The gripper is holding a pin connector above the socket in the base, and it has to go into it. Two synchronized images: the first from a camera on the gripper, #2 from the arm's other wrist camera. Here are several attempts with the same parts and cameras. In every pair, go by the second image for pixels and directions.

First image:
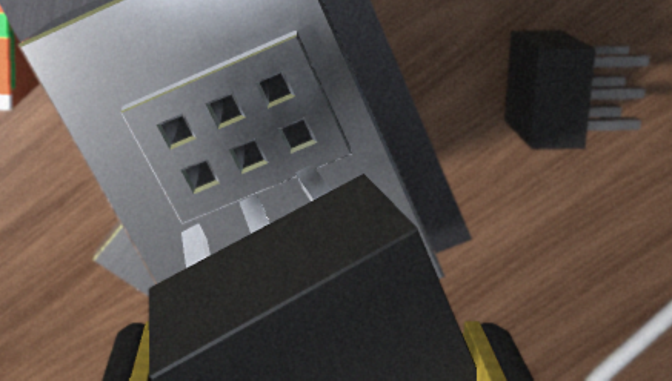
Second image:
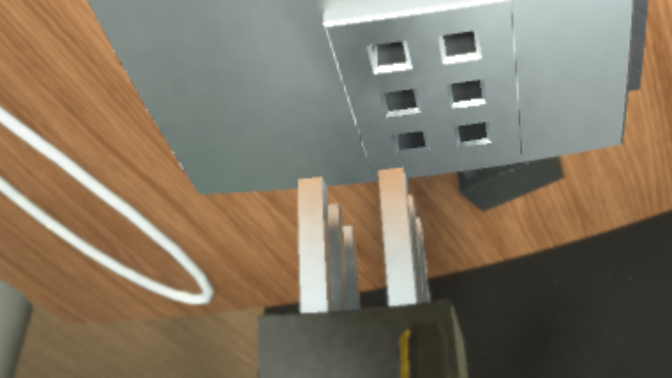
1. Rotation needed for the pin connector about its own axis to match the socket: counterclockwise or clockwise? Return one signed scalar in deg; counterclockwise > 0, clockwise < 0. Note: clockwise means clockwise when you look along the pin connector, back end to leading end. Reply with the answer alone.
1
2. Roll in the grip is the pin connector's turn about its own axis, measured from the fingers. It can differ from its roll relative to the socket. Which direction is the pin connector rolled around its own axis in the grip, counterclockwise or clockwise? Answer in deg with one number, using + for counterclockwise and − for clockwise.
24
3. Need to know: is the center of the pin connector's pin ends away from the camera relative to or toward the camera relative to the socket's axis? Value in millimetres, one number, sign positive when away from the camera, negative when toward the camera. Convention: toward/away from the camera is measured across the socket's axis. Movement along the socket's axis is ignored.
2.7
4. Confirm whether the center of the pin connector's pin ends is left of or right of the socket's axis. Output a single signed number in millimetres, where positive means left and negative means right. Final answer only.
12.3
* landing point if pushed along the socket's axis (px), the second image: (366,111)

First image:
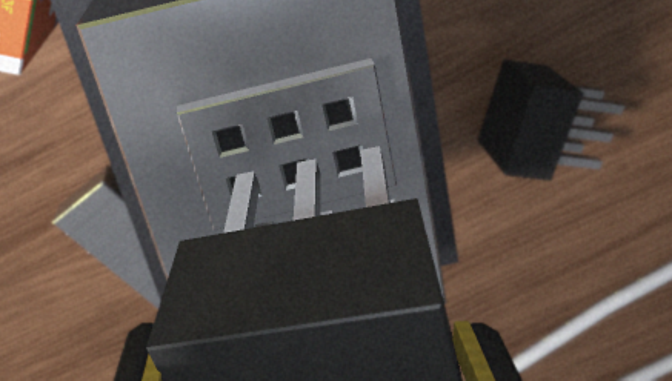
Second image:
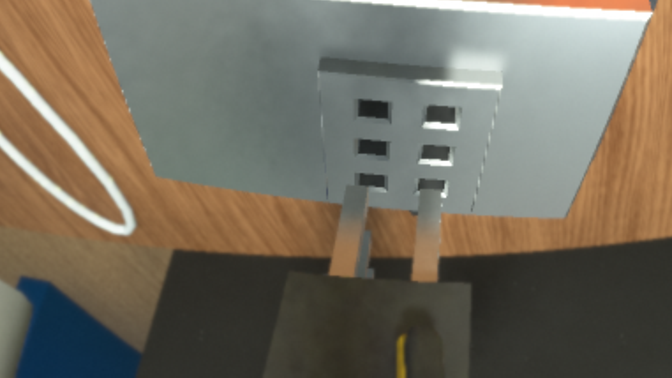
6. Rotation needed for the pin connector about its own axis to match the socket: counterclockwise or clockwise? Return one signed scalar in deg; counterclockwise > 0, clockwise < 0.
-4
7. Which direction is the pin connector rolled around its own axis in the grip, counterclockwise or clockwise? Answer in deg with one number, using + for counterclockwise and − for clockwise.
17
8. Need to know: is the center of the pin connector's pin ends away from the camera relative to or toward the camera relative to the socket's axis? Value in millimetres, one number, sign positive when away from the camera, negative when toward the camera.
3.0
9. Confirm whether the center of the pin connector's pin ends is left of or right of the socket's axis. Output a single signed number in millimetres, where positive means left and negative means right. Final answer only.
0.0
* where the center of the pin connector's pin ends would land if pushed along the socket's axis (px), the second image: (402,161)

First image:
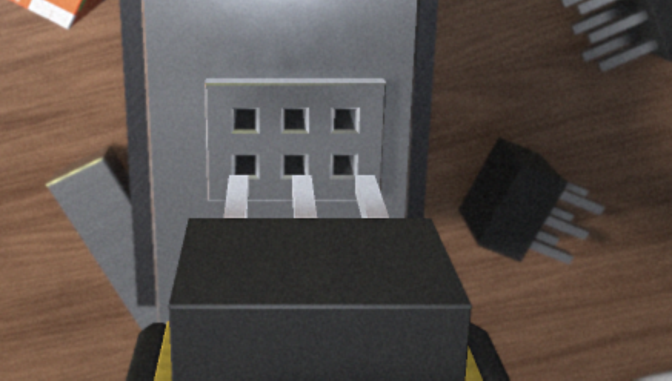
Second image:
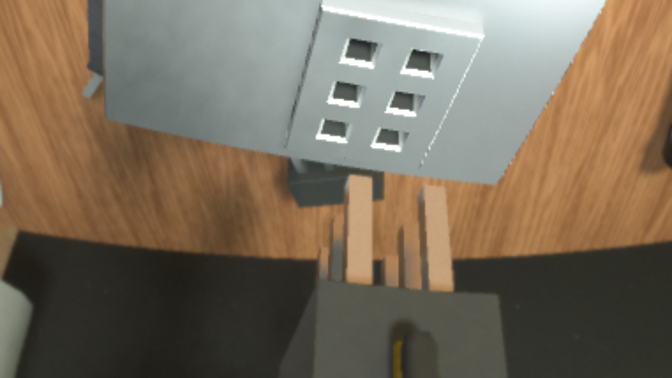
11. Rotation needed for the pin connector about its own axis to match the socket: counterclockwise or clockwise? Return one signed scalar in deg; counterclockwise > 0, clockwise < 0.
0
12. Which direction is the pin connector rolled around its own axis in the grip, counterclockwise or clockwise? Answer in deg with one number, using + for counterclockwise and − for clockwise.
0
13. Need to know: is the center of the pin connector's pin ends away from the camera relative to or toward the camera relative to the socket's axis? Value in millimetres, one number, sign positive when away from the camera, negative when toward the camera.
0.0
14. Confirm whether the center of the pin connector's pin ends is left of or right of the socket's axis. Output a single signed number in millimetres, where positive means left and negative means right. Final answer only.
0.0
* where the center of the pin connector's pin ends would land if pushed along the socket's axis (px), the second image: (376,99)

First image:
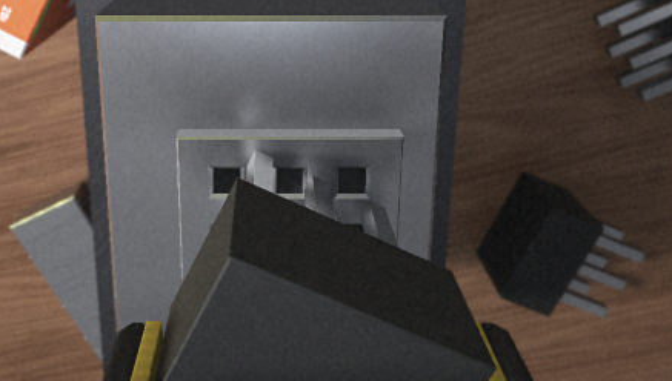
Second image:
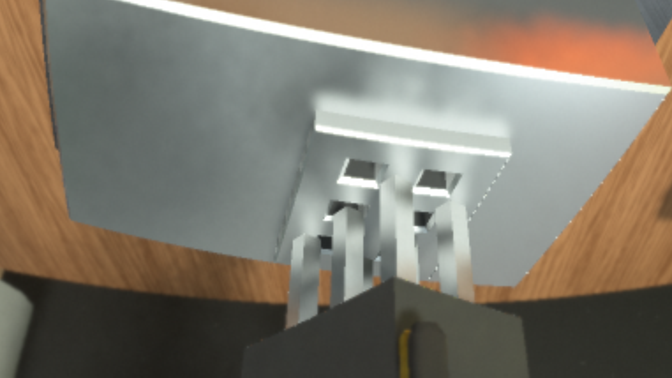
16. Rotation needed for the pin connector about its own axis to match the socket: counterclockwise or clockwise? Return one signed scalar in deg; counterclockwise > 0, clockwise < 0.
26
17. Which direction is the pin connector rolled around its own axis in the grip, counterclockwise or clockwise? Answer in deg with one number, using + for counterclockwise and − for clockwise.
-26
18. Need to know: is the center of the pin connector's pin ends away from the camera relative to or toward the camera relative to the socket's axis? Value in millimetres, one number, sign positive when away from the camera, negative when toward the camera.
2.4
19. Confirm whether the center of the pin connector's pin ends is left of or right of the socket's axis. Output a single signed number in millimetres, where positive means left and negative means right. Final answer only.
0.8
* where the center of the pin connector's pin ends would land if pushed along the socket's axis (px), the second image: (376,224)

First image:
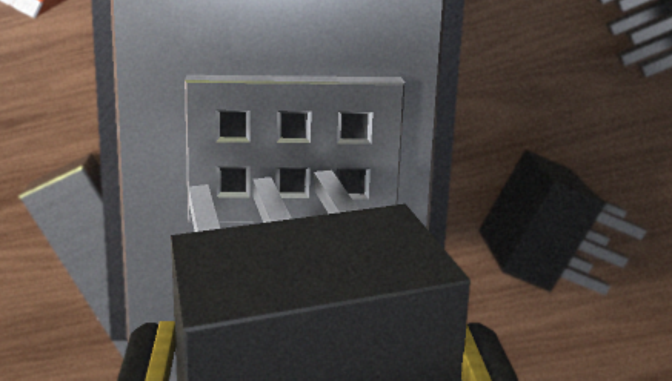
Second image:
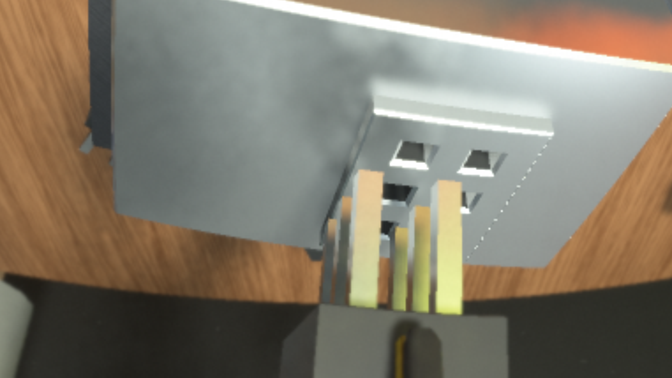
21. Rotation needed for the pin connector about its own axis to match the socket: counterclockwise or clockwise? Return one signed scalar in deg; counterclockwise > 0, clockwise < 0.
0
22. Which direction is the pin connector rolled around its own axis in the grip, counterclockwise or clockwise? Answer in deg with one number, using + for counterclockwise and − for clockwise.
0
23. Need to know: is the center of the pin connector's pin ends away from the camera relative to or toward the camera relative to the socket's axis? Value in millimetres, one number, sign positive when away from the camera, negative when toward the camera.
-8.6
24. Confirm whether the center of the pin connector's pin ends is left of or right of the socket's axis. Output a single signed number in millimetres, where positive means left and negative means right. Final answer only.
6.9
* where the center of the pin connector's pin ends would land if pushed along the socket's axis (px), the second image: (386,173)

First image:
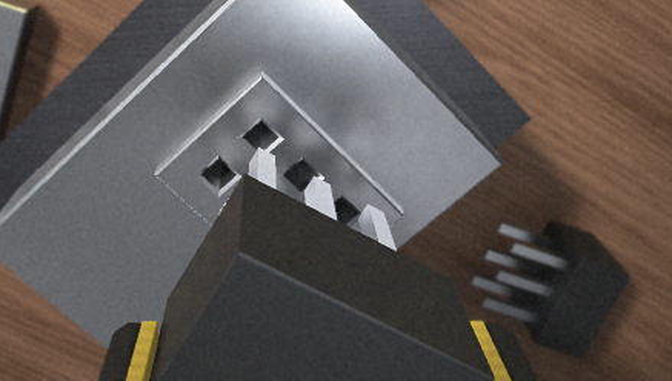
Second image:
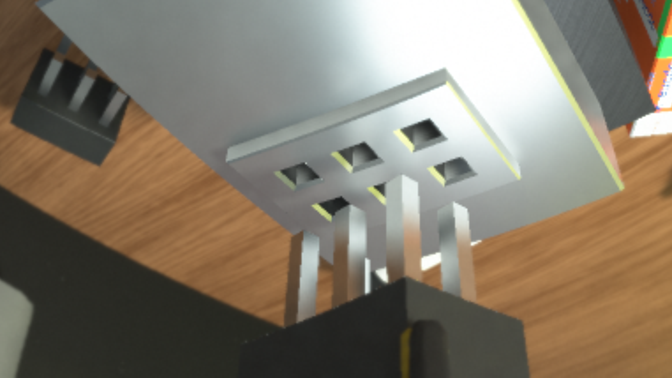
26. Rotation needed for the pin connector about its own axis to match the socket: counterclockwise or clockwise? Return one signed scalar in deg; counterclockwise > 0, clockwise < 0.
-16
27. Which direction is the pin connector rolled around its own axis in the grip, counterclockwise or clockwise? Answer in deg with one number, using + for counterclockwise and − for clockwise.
-29
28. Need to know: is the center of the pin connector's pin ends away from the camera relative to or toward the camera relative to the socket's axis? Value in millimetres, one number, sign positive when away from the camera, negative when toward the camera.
4.0
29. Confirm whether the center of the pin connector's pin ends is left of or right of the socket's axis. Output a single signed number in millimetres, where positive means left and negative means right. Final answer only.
-0.2
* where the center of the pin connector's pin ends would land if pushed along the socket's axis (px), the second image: (376,188)
